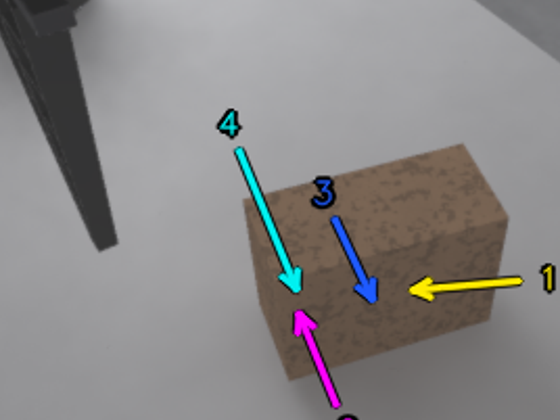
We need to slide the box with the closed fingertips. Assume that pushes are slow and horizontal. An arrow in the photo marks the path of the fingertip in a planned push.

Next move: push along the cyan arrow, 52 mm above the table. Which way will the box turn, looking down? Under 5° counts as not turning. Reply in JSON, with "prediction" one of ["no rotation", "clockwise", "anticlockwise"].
{"prediction": "anticlockwise"}
